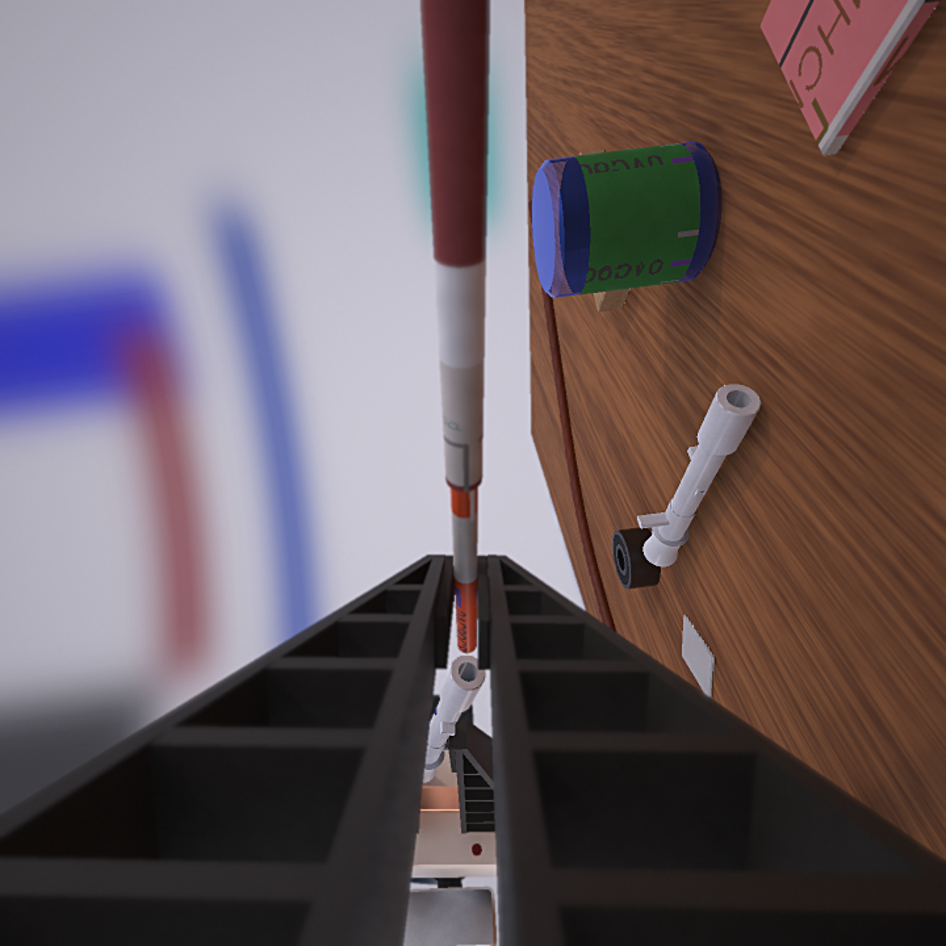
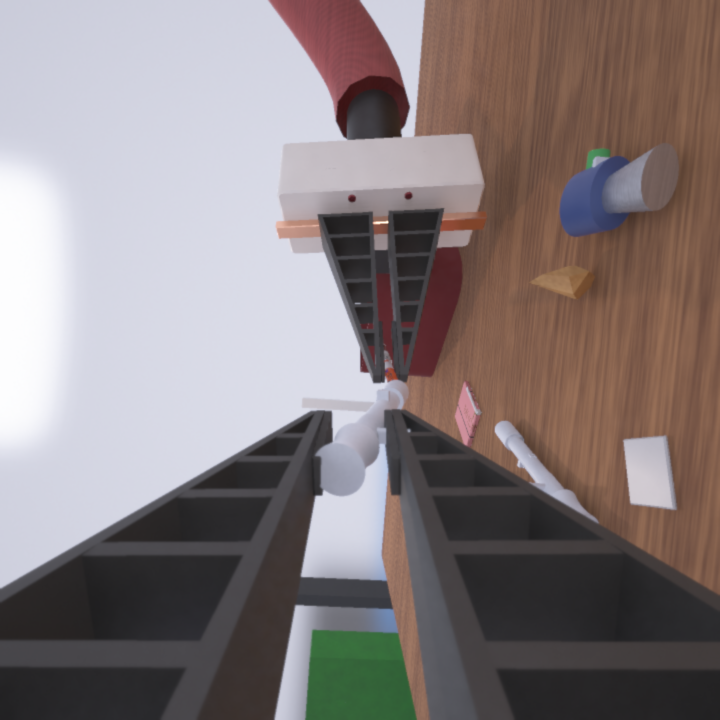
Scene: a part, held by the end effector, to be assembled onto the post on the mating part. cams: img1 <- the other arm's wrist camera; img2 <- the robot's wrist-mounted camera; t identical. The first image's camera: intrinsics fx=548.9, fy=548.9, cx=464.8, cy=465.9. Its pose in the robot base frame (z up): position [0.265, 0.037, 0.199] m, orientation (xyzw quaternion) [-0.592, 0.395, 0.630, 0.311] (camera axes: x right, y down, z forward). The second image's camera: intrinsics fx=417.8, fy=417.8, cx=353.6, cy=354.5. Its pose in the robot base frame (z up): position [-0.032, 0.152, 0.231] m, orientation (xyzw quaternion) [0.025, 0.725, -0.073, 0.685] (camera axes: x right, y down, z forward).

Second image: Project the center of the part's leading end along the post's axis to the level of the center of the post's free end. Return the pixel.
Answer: (393, 384)
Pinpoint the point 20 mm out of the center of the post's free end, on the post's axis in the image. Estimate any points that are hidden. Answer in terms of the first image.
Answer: (467, 677)
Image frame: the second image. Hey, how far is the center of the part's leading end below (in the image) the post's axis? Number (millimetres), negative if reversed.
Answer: 0.1
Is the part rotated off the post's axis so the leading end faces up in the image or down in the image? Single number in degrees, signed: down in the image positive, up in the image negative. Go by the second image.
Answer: 0
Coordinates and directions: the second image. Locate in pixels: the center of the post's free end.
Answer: (393, 384)
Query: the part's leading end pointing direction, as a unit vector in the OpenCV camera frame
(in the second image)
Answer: [0.25, -0.12, 0.96]
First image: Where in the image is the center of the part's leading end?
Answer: (467, 671)
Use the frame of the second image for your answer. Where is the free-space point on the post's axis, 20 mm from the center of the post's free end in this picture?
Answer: (396, 393)
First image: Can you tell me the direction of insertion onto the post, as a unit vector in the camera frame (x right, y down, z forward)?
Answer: [-0.01, -0.70, -0.71]
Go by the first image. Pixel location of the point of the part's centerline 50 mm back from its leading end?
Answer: (436, 735)
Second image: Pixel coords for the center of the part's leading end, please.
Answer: (396, 392)
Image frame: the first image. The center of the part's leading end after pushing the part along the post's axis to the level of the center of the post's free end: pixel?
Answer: (467, 643)
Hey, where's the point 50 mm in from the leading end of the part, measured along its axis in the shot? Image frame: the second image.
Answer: (370, 427)
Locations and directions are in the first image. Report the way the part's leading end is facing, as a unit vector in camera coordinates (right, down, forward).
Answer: [0.21, -0.69, -0.69]
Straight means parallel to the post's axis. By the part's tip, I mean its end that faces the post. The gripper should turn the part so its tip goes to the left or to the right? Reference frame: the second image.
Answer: So the tip goes to the left.
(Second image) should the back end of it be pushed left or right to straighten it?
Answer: right
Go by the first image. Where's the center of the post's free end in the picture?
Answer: (467, 644)
